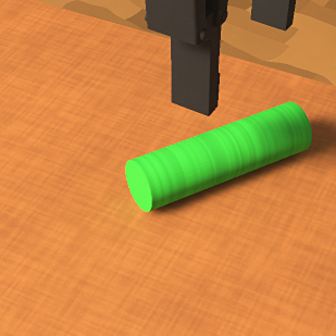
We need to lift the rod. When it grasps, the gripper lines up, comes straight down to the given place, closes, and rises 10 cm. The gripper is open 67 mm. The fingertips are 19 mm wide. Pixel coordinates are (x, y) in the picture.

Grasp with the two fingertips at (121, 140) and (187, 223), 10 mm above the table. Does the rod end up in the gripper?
Yes.
